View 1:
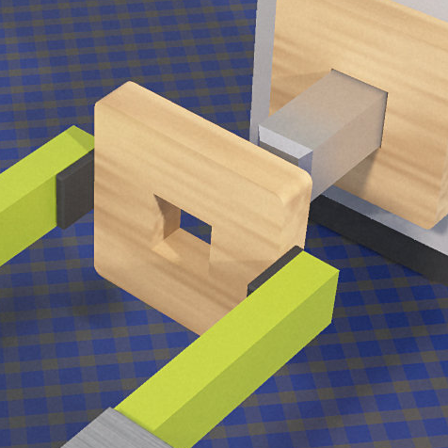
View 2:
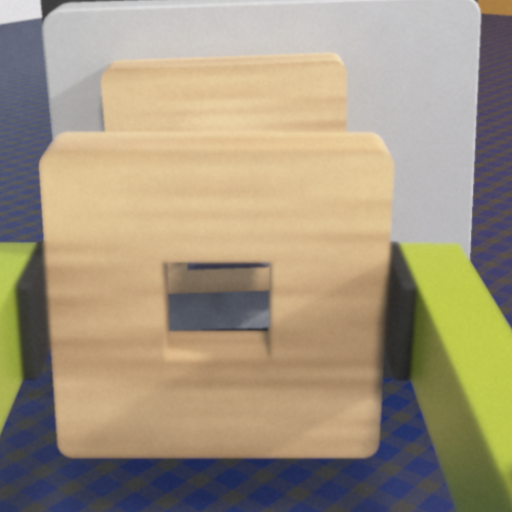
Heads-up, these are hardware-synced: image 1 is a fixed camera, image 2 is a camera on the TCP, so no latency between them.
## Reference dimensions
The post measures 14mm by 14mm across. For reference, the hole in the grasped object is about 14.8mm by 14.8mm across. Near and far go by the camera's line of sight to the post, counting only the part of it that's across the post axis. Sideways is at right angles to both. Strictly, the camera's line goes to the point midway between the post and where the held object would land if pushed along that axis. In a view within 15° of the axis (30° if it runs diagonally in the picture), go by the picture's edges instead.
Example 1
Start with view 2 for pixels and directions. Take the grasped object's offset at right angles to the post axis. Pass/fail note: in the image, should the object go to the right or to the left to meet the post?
To the right
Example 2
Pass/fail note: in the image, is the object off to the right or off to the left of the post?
Off to the left
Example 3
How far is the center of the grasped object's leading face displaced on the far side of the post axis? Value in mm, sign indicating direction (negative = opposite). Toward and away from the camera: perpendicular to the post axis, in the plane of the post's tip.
0
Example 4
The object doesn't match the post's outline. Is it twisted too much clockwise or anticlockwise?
clockwise
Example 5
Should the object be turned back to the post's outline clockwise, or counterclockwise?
counterclockwise
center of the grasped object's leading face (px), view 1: [209, 215]
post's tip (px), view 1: [277, 168]
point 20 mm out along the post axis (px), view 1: [218, 214]
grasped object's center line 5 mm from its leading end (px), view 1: [194, 227]
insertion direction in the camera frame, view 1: [0.67, -0.52, 0.53]
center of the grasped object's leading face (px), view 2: [218, 285]
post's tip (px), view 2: [226, 234]
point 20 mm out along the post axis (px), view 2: [225, 281]
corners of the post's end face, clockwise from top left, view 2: [195, 207], [255, 205], [257, 261], [198, 263]
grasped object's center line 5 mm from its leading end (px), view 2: [218, 299]
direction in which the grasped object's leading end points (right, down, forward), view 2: [0.00, -0.32, 0.95]
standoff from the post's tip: 22 mm
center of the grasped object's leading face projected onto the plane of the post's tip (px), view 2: [220, 233]
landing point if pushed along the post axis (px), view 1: [273, 166]
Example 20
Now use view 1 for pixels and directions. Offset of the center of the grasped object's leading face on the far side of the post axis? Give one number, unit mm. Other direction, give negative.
0
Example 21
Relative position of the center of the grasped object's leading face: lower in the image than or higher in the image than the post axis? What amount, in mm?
higher, 1 mm
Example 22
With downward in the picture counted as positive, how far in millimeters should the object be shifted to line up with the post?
+1 mm
